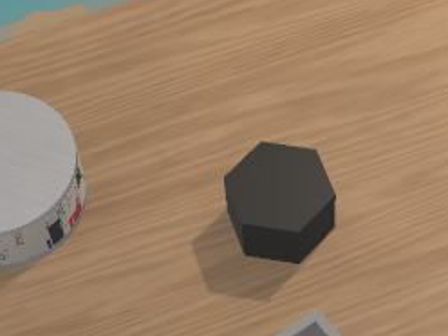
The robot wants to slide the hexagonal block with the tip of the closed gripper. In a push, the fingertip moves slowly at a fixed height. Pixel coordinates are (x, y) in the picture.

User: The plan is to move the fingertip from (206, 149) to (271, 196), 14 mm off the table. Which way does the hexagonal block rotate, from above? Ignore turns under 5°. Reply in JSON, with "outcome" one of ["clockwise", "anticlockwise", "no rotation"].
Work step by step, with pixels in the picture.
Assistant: In the picture, it goes mostly right.
The center of mass is at (280, 202).
The push's line passes through the center of mass.
Pushing right, through the center of mass, slides it with almost no turn.
Answer: {"outcome": "no rotation"}
